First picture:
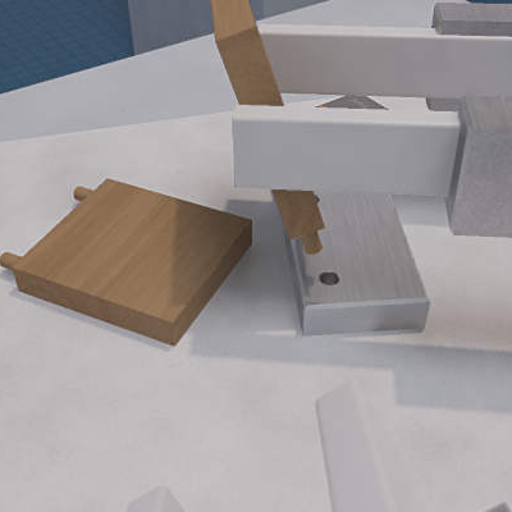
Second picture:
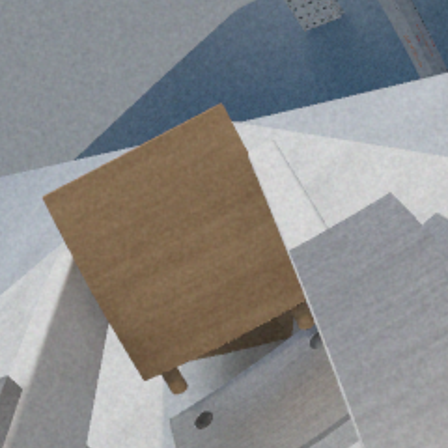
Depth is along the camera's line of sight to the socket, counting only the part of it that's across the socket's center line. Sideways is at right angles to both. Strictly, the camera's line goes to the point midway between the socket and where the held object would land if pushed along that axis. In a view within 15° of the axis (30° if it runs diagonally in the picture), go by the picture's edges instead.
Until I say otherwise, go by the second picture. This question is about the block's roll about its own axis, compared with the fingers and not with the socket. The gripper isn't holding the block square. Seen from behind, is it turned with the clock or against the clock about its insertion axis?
It's turned against the clock.
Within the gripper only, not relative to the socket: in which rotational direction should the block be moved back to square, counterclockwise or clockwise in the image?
Clockwise
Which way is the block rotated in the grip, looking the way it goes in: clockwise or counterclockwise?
counterclockwise
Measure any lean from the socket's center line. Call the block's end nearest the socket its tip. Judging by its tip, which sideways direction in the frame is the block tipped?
Left
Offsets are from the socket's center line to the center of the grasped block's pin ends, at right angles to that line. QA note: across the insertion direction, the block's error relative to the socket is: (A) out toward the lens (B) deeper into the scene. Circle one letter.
B
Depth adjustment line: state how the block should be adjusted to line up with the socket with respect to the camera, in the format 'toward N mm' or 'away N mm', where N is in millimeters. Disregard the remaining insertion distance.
toward 5 mm
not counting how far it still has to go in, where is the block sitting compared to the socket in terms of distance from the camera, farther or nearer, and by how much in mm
farther, 5 mm
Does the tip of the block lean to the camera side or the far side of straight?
It leans to the camera side, by 16°.
